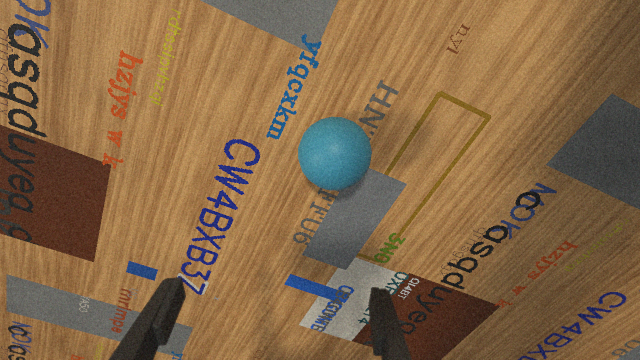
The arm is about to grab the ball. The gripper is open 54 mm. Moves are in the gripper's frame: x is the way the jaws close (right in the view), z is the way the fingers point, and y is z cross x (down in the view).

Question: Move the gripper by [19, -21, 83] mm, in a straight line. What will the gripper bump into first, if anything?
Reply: Nothing

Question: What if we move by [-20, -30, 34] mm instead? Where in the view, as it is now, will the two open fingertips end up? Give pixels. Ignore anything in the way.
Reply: [143, 139] and [309, 148]

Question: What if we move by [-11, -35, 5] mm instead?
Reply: [124, 172] and [339, 183]

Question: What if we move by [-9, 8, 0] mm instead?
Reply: [159, 302] and [337, 311]

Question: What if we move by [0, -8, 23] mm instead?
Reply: [203, 215] and [366, 224]

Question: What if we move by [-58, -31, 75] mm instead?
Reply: [92, 88] and [223, 95]

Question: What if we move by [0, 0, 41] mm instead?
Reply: [219, 203] and [360, 210]
